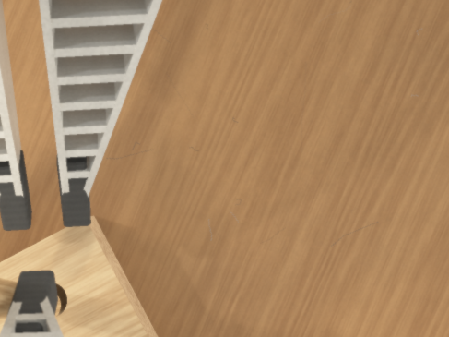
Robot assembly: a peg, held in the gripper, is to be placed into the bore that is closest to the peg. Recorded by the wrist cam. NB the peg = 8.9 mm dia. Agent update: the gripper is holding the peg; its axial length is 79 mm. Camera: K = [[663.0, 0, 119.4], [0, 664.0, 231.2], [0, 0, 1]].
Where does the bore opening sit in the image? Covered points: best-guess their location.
[49, 299]
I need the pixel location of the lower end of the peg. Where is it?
[45, 305]
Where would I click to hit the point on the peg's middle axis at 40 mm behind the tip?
[5, 300]
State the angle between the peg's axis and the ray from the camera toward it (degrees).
13 degrees
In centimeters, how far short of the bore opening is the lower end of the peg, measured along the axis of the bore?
Unclear from nearly end-on: probably 0 to 1.8 cm. A side view would settle it.
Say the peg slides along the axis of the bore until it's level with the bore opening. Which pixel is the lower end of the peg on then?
[49, 301]
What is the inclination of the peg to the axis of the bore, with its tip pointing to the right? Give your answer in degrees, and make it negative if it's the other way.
+2
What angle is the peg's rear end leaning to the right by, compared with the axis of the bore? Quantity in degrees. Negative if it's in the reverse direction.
-2
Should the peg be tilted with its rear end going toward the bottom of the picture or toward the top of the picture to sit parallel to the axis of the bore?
down
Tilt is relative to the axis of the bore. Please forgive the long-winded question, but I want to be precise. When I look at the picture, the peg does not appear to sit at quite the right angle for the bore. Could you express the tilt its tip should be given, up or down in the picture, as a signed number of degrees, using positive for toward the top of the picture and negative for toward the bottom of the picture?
+10°
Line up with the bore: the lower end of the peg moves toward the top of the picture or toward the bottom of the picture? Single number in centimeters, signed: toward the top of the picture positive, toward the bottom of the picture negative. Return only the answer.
0.0
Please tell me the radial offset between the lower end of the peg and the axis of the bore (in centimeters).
0.0 cm
